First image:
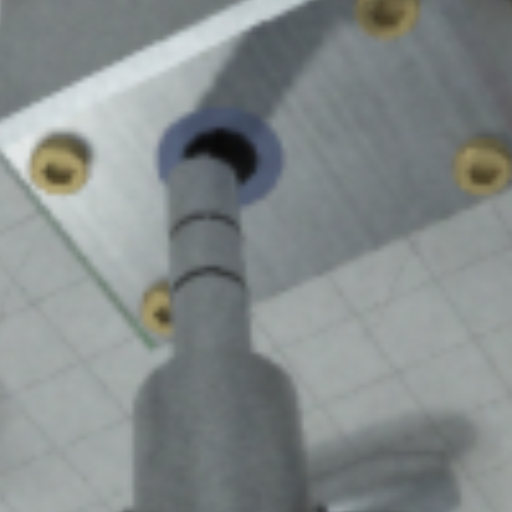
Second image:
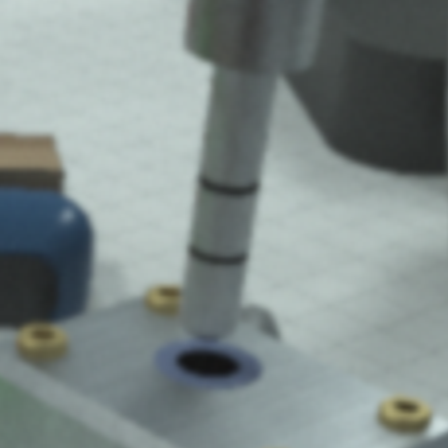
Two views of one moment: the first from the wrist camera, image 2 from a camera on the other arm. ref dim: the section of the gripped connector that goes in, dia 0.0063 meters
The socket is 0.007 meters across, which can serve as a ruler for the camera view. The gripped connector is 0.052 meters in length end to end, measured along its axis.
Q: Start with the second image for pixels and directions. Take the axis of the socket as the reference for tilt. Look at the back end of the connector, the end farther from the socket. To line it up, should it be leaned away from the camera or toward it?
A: Away
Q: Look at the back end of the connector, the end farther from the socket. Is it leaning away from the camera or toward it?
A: Toward it
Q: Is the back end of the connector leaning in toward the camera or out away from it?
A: toward
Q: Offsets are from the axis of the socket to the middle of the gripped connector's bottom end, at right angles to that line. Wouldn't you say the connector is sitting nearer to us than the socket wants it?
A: No
